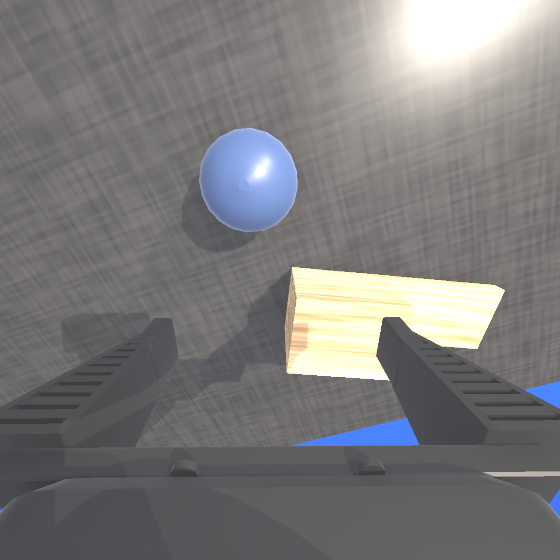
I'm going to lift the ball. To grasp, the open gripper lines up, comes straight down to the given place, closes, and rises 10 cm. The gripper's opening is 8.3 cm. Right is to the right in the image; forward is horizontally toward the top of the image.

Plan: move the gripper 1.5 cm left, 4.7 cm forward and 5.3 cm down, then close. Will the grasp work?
No.

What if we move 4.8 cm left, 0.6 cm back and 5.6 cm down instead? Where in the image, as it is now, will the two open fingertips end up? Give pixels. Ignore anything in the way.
[132, 293] and [267, 293]

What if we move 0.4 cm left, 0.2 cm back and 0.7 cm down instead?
[172, 331] and [362, 330]

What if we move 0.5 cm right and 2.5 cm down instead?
[204, 308] and [370, 308]

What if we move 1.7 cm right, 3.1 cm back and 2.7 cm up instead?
[210, 456] and [442, 454]

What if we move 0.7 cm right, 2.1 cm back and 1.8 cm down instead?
[210, 351] and [374, 350]

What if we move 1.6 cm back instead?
[181, 369] and [373, 368]

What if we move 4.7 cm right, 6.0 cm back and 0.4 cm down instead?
[288, 431] and [448, 430]

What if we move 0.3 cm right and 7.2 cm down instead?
[219, 274] and [343, 274]
